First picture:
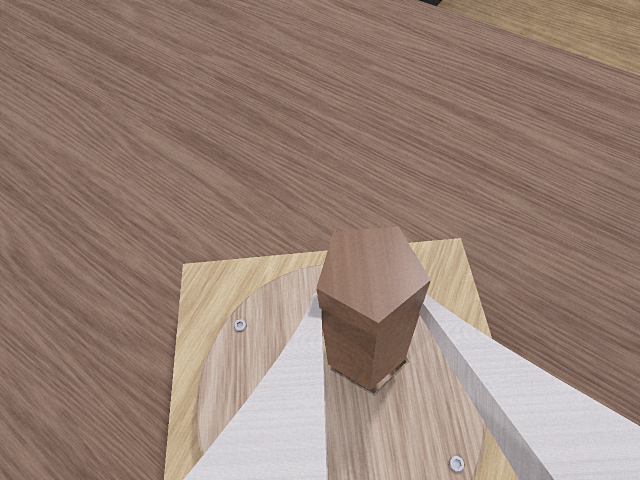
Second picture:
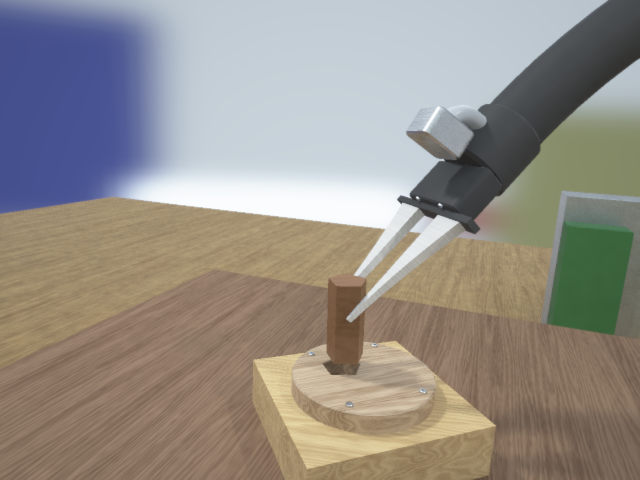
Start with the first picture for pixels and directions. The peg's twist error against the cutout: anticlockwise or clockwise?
The twist error is clockwise.

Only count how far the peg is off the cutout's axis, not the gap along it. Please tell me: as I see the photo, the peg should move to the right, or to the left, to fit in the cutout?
To the right

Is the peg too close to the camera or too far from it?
Too close

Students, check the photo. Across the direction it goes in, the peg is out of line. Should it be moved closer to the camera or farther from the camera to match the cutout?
Farther

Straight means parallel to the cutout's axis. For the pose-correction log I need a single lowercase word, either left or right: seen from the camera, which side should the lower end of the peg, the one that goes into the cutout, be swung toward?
left

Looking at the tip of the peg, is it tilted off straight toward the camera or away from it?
Toward
